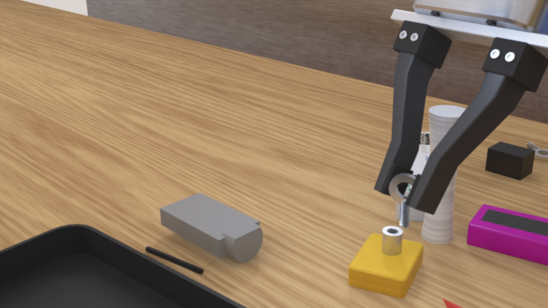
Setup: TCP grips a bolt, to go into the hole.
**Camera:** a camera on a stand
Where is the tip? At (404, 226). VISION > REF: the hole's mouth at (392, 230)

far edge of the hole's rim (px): (392, 228)
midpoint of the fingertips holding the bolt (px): (403, 201)
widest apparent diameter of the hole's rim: 11 px
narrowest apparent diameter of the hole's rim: 5 px
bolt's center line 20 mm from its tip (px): (405, 192)
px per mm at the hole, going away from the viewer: 0.9
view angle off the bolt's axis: 60 degrees
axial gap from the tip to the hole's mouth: 3.4 mm
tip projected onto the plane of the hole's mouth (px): (403, 231)
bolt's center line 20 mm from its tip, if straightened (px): (406, 192)

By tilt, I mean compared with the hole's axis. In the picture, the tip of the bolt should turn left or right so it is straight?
left
